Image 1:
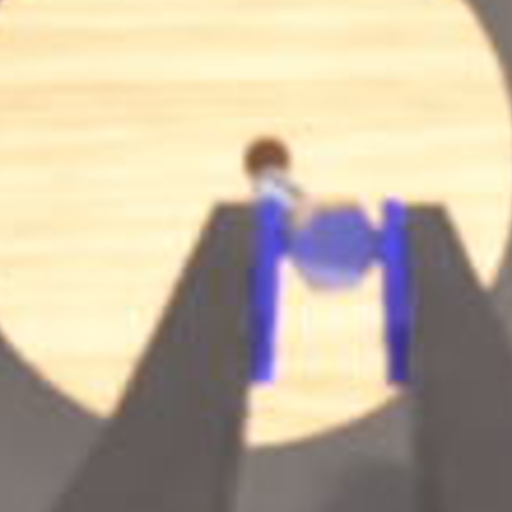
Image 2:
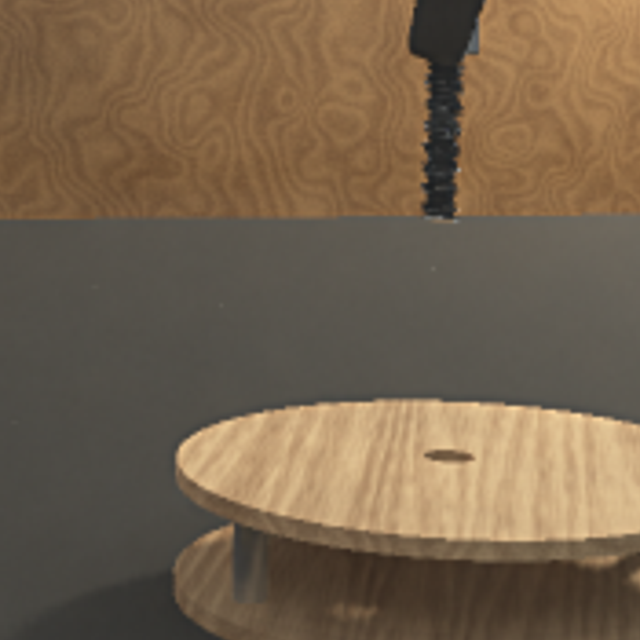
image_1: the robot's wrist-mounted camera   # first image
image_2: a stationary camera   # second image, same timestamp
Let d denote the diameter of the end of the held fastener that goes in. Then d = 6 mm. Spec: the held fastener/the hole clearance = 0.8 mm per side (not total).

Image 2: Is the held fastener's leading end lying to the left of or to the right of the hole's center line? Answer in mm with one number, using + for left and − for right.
3.1
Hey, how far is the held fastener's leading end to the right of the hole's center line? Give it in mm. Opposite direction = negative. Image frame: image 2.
-3.1
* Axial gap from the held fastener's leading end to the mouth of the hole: 35.1 mm
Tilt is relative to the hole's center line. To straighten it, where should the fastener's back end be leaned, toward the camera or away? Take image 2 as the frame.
It should be leaned toward the camera.
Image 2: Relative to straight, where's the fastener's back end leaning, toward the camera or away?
It's leaning away from the camera.
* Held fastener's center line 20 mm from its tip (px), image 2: (444, 79)
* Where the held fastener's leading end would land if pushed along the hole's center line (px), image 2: (427, 458)
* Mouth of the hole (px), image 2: (449, 456)
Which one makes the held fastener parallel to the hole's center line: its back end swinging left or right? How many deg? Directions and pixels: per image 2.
Right, 0.4°
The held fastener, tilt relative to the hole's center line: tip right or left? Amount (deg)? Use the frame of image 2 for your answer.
Right, 0.4°
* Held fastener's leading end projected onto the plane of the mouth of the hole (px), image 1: (250, 140)
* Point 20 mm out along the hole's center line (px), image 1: (279, 191)
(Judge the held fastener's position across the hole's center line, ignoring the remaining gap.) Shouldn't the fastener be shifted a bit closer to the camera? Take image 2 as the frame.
No
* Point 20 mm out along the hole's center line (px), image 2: (455, 322)
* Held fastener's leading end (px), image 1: (271, 193)
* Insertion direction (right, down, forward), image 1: [-0.19, -0.29, 0.94]
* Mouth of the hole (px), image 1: (267, 161)
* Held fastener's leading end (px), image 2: (438, 220)
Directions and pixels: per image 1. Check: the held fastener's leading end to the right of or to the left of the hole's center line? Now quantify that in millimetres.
Left, 2.3 mm
